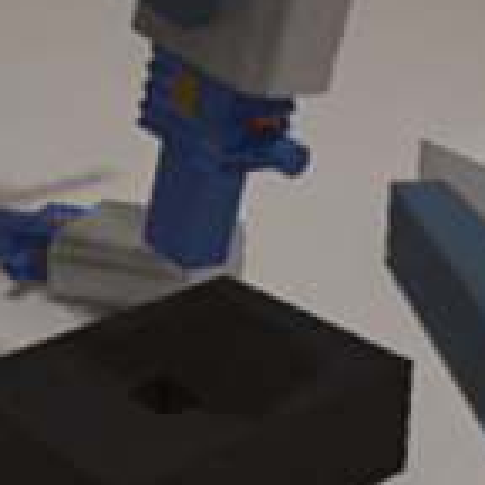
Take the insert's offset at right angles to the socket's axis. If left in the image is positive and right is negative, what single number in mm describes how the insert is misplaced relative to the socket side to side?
-4 mm
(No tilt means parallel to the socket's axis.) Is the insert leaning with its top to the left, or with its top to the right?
Top to the right
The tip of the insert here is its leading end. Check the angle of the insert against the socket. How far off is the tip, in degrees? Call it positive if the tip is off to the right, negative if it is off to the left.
-12°
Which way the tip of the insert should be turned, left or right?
It should be turned to the right.
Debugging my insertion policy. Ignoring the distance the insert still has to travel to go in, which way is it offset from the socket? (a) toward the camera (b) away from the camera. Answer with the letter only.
a
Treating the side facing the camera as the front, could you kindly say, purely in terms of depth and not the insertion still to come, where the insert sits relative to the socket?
In front of it
